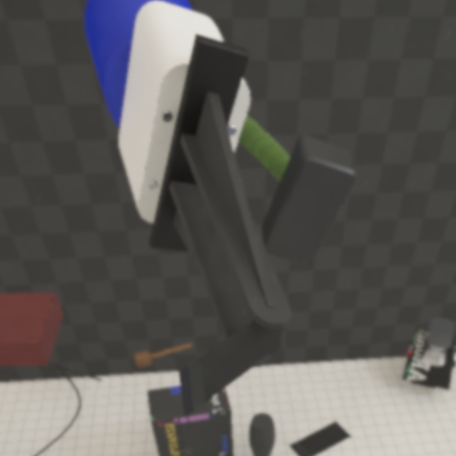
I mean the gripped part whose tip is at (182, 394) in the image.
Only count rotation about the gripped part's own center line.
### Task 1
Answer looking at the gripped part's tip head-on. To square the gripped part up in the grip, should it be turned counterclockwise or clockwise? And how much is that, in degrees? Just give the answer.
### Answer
18° clockwise
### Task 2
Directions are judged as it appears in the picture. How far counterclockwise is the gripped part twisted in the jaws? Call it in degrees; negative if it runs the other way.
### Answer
18
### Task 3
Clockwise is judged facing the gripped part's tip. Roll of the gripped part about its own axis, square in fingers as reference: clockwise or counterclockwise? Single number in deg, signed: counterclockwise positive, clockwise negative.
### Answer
18
